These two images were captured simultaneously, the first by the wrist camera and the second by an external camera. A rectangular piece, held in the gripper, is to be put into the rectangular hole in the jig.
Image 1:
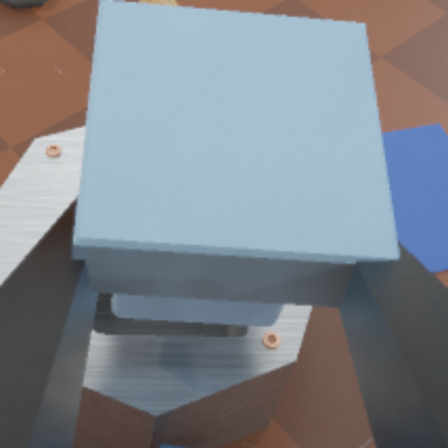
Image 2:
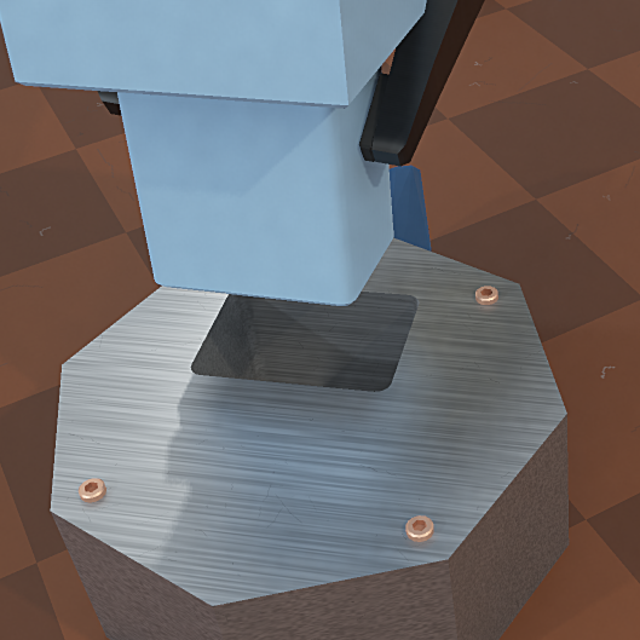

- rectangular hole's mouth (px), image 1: (169, 287)
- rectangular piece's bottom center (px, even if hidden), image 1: (195, 270)
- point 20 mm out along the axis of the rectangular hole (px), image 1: (177, 243)
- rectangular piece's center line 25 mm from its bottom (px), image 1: (208, 222)
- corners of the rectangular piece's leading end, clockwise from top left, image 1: (122, 219), (267, 229), (272, 324), (116, 314)
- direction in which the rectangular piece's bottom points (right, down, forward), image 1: [-0.11, 0.60, 0.79]
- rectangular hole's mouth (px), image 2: (307, 333)
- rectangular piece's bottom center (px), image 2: (277, 262)
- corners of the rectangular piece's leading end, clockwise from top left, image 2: (214, 222), (390, 238), (348, 307), (159, 286)
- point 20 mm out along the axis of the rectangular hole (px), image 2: (291, 255)
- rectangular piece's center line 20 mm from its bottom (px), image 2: (265, 169)
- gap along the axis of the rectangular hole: 14.6 mm
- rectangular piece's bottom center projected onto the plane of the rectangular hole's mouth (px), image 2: (289, 318)
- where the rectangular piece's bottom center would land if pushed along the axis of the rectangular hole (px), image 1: (188, 301)

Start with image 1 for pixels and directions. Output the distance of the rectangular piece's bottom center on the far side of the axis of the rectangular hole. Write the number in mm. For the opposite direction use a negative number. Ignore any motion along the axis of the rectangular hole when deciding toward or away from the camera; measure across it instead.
-3.1

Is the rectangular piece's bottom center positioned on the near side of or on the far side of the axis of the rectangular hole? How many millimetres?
3.1 mm to the near side

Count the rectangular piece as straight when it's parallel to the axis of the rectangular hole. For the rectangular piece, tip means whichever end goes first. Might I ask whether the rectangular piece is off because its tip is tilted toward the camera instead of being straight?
No

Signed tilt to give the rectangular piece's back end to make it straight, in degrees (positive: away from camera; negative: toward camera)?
+8°

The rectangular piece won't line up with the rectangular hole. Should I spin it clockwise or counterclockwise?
Spin it 2° counterclockwise.

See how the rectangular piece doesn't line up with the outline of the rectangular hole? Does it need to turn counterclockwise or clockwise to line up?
counterclockwise

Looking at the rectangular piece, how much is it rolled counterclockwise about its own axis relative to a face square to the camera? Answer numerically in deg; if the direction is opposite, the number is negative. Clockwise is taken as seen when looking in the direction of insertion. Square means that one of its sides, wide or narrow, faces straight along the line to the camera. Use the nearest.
14
